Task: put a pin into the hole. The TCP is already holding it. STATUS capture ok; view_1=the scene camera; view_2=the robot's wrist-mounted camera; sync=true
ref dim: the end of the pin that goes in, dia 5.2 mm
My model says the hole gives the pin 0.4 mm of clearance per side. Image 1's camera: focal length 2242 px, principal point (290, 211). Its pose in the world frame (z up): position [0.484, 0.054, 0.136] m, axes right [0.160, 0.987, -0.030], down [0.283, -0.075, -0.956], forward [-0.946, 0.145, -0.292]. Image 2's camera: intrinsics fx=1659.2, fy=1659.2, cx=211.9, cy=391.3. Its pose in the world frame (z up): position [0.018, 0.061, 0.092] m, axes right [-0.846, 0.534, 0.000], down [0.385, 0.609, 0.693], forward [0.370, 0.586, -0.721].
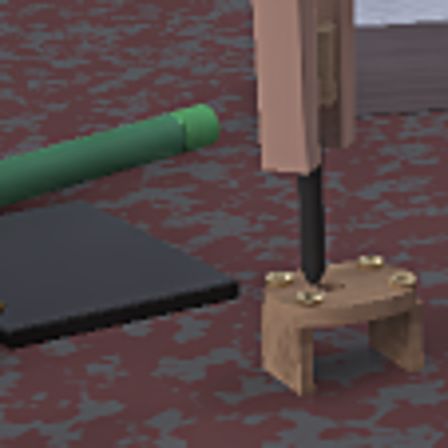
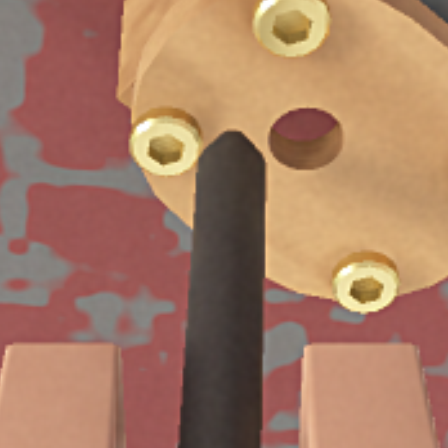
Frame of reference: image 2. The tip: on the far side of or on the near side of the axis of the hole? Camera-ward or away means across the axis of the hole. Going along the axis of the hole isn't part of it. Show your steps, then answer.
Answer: Image 2: tip at (232, 142), hole at (306, 139)
Image 1: tip at (313, 283), hole at (330, 286)
Let g be the gap along the axis, d the offset away from image 2's camera, and s the offset to the right in image 2
s ≈ -5.6 mm
In image 2 it looks -0.2 mm out along the axis: 0.58 g + 0.81 d + 0.03 s = -0.2
In image 1 it looks 0.7 mm out along the axis: 0.95 g - 0.11 d + 0.31 s = 0.7
Solving: g = 2.4 mm, d = -1.7 mm
So: Near side
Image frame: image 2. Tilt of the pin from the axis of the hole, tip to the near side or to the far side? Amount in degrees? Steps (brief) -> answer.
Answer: If it were straight, the pin would be seen about 35° from end-on
It's seen about 36° from end-on
Its tail end leans 36 - 35 = 1° to the far side, so its tip points to the near side
So: Near side, 1°
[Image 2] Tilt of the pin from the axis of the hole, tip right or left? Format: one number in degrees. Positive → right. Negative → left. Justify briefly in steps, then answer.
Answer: Tip at (232, 142)
30 mm back along its center line: (220, 426)
If it were straight, that would be at (236, 423)
The difference has a component of 16.3 px left
At about 15.98 px/mm, that's 16.3 / 15.98 = 1.0 mm
Its tail end leans asin(1.0 / 30) = 2° that way, so its tip points right
So: 2
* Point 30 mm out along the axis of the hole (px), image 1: (327, 145)
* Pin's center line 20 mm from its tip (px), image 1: (310, 189)
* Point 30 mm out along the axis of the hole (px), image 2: (325, 412)
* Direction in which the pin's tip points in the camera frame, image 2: [0.03, -0.70, 0.71]
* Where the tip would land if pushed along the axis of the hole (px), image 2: (232, 124)
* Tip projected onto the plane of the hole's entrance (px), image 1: (314, 294)
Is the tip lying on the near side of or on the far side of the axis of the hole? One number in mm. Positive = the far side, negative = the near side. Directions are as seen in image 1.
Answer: -4.7
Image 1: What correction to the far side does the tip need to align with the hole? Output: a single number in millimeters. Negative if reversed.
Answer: 4.7
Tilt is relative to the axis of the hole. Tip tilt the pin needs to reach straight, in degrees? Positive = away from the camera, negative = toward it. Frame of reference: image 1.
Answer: -2°
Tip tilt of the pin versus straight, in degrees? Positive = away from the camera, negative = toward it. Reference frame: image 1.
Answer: +2°
